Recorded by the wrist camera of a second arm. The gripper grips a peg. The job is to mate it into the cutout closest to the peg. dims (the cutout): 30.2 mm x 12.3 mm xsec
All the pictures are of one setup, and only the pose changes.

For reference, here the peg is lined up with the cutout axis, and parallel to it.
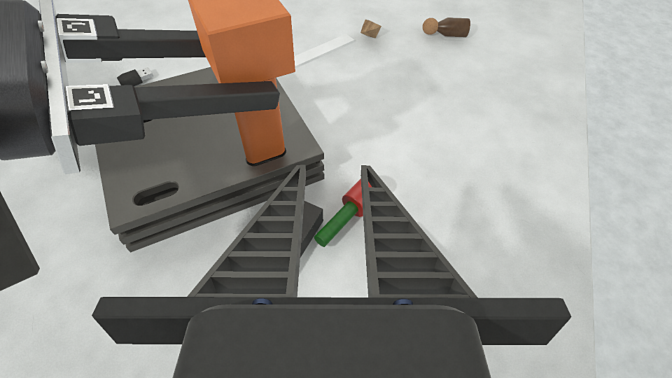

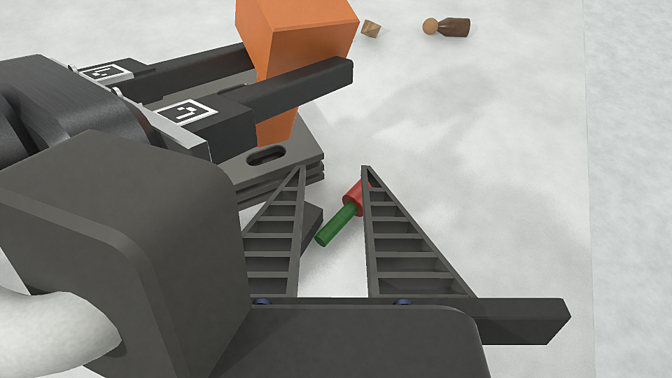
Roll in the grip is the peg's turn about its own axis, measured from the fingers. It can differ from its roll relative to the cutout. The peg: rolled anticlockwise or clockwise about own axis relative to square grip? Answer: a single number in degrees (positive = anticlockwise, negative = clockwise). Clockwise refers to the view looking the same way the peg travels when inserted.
-23
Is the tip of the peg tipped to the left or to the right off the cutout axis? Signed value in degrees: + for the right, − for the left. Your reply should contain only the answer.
-12
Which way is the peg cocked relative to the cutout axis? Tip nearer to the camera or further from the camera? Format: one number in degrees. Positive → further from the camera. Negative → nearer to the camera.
12
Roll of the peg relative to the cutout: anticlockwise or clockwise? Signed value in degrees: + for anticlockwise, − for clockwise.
1
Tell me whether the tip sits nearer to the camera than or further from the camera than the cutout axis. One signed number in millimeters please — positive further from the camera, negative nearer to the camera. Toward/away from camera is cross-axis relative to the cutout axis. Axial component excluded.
-5.4
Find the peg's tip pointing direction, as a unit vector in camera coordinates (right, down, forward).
[-0.26, 0.44, 0.86]
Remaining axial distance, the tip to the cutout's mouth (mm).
23.2 mm

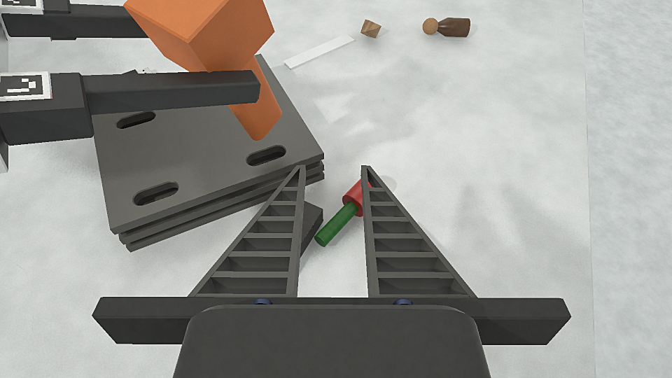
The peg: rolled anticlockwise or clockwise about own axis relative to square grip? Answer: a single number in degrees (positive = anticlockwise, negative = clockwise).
25
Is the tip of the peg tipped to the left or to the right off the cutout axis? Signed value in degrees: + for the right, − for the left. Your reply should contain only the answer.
12
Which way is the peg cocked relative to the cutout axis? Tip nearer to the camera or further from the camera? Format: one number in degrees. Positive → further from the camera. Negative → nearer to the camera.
13
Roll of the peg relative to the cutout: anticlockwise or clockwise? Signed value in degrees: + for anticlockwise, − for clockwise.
27
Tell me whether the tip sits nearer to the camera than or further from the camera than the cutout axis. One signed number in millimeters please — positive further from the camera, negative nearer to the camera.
6.0
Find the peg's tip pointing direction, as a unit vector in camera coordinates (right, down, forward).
[0.13, 0.35, 0.93]
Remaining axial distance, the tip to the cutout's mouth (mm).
25.4 mm

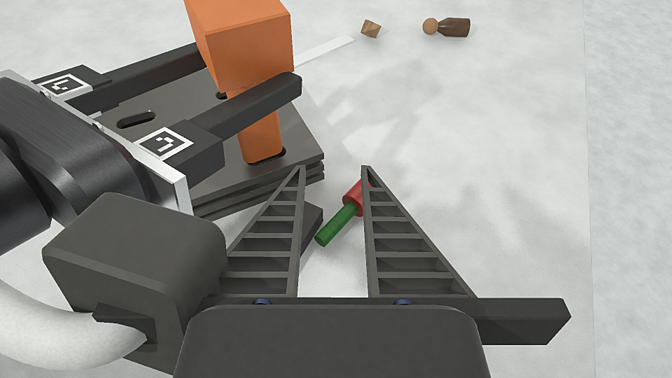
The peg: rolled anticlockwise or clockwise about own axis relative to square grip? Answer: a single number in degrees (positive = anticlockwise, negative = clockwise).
-29
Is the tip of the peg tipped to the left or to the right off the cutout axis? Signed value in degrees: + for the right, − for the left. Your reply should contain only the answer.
0
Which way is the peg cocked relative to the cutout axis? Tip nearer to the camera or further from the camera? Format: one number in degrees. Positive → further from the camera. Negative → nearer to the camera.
1
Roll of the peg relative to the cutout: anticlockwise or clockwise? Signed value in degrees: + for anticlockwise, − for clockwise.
1
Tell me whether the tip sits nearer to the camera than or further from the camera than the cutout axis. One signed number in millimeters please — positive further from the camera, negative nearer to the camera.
-2.7
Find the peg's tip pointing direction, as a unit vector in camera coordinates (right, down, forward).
[-0.03, 0.57, 0.82]
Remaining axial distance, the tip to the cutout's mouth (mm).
5.2 mm

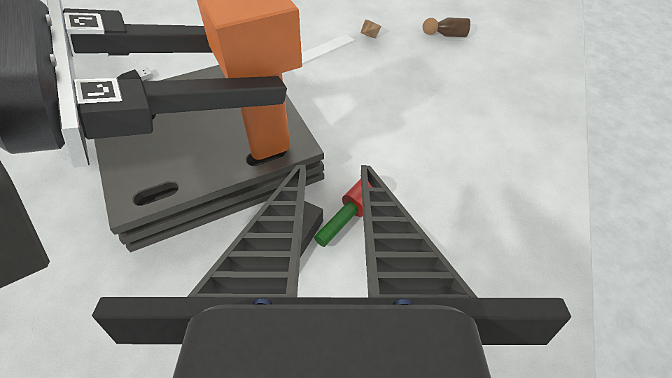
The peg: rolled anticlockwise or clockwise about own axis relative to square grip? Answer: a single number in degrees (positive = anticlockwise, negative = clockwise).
0
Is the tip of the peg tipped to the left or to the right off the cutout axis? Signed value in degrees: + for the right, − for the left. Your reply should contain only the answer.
0
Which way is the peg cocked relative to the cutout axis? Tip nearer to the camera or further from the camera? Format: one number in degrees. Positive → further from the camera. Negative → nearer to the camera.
0
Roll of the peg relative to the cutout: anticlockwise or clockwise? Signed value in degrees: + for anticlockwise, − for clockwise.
0
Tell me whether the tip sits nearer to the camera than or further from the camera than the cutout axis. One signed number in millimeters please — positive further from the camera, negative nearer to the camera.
1.0
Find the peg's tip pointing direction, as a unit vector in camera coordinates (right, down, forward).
[-0.02, 0.59, 0.81]
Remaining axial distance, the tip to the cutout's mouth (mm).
3.0 mm

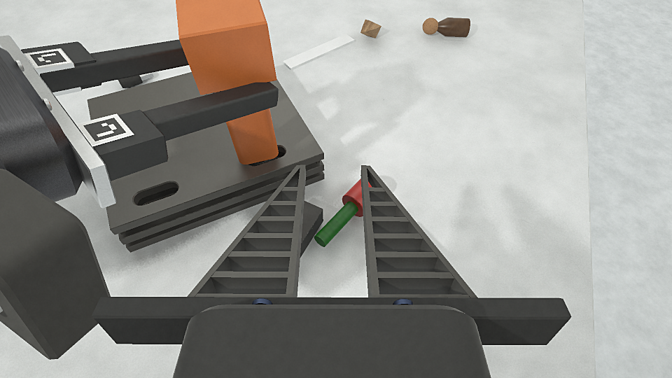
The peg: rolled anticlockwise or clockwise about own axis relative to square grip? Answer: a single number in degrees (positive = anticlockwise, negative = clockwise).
-27
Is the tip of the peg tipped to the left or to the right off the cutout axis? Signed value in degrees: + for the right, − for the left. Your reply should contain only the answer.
2
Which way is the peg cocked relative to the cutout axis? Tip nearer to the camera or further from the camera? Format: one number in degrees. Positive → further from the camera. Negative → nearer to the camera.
0
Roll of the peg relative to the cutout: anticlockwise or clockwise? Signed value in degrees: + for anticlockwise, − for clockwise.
-10
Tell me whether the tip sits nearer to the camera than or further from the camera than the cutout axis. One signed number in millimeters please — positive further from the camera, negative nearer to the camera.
-0.8
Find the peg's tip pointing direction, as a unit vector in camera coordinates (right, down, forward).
[0.01, 0.58, 0.81]
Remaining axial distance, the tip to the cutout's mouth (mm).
0.6 mm

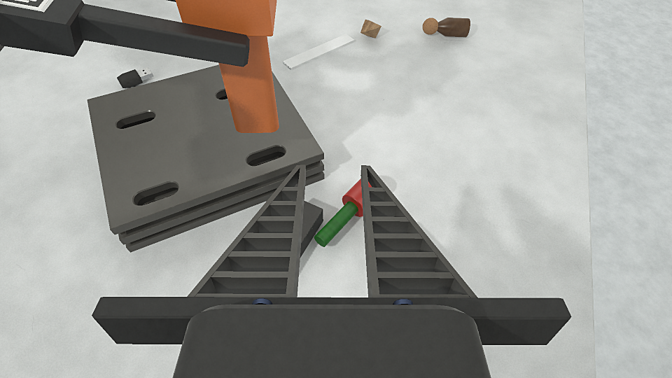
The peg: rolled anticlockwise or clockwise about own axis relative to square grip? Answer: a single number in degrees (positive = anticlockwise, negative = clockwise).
-6
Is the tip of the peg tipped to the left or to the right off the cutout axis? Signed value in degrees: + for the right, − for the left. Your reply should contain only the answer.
0
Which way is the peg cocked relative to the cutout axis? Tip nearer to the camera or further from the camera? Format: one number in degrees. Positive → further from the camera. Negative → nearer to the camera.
-1
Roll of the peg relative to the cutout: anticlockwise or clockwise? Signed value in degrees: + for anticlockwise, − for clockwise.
-24
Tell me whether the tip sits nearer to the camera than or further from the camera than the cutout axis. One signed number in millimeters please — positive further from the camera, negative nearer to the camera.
-0.5
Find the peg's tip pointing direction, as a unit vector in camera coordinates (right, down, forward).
[-0.02, 0.61, 0.80]
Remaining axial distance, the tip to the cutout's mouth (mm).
29.6 mm

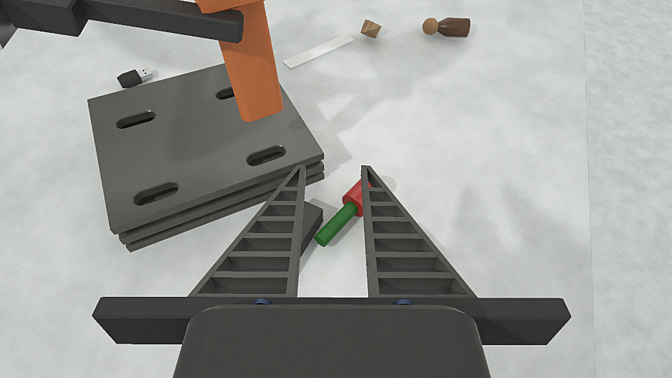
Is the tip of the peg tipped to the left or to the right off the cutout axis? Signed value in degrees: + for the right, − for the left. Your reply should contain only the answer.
3
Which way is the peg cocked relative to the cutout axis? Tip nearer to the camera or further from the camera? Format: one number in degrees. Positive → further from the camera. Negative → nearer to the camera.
-5
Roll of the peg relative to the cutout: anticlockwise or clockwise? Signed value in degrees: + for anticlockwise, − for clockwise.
0
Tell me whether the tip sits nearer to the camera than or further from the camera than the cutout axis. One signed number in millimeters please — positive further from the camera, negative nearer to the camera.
4.9
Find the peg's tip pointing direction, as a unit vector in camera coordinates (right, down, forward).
[0.05, 0.64, 0.76]
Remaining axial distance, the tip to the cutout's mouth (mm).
37.3 mm
